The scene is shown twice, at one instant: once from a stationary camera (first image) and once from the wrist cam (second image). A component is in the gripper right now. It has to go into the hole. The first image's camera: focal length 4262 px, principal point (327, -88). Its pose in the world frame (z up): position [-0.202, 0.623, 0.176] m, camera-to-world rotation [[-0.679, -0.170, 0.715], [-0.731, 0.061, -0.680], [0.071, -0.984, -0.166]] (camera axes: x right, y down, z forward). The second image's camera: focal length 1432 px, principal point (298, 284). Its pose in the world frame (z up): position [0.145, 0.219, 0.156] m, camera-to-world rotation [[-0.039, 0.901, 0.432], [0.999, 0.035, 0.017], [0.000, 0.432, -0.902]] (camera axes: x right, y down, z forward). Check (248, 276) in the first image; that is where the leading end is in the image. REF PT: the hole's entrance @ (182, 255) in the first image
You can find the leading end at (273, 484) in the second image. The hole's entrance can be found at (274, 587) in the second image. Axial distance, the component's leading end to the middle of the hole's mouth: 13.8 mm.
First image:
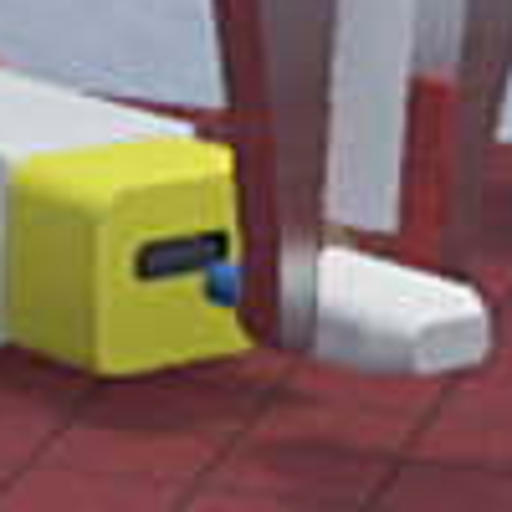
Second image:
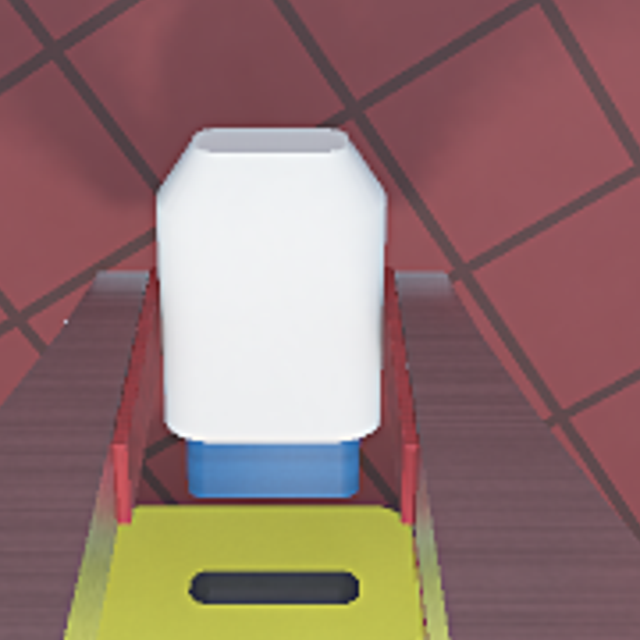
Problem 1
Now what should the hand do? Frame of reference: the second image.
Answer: It's lined up and straight, so guide it straight in.
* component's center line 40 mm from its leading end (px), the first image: (451, 343)
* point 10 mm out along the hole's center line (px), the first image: (230, 270)
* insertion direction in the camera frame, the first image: [-0.71, -0.17, 0.69]
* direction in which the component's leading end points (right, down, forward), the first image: [-0.71, -0.17, 0.69]
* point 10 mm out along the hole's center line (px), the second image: (273, 514)
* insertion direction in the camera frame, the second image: [0.00, 0.90, 0.43]
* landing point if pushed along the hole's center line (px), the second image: (274, 587)
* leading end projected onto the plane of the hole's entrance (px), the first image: (182, 255)
